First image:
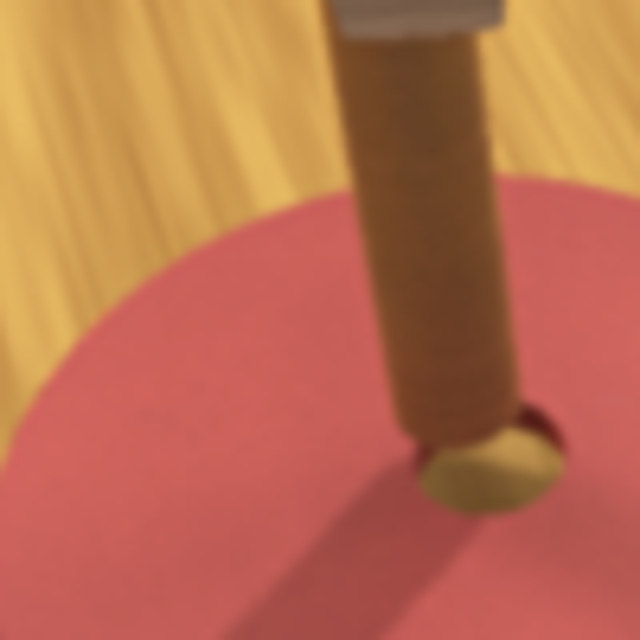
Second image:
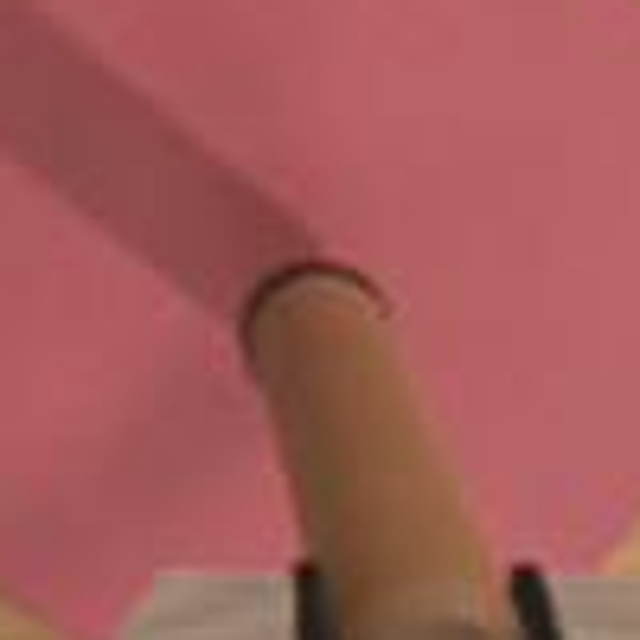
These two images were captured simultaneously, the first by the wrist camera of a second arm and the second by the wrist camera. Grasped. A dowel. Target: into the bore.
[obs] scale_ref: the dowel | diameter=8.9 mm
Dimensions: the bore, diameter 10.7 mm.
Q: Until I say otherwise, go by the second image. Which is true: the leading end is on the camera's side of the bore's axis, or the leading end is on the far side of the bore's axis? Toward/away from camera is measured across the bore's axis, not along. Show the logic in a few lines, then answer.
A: The second image: leading end at (319,334), bore at (313,335)
The first image: leading end at (459,413), bore at (490,455)
Let g be the gap along the axis, d the offset away from the second image's camera, and s the offset to the right in the second image
s ≈ 0.4 mm
In the second image it looks 0.0 mm out along the axis: 0.33 g + 0.95 d = 0.0
In the first image it looks 3.1 mm out along the axis: 0.64 g + 0.12 d + 0.76 s = 3.1
Solving: g = 4.7 mm, d = -1.6 mm
=> Camera's side
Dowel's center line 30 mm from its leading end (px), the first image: (406,66)
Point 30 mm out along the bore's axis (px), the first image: (448,137)
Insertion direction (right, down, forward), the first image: [-0.01, 0.70, 0.71]
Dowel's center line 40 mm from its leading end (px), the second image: (406,590)
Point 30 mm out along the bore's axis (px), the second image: (347,510)
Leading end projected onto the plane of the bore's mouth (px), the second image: (314,312)
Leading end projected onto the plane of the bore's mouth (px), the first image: (465,457)
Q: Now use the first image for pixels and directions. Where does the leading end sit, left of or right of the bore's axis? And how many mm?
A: Left, 1.7 mm
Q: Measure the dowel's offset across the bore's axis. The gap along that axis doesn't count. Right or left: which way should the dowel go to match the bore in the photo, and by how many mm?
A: Right, 1.7 mm
